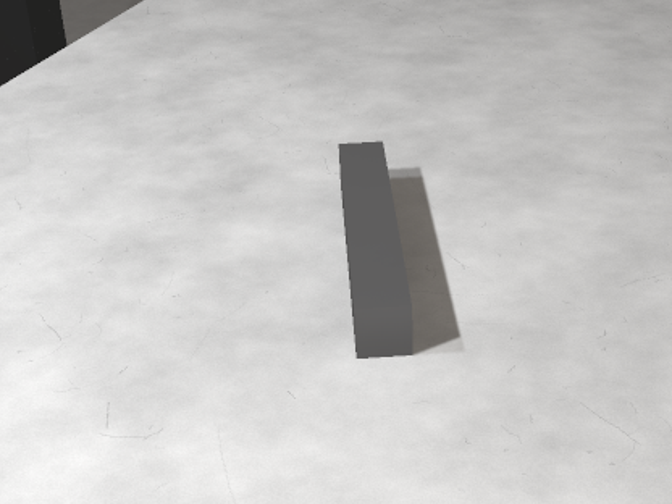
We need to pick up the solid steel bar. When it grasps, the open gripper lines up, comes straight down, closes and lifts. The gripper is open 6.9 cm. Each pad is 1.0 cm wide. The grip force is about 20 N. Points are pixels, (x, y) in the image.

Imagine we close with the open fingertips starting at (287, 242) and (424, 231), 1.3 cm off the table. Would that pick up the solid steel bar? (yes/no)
yes
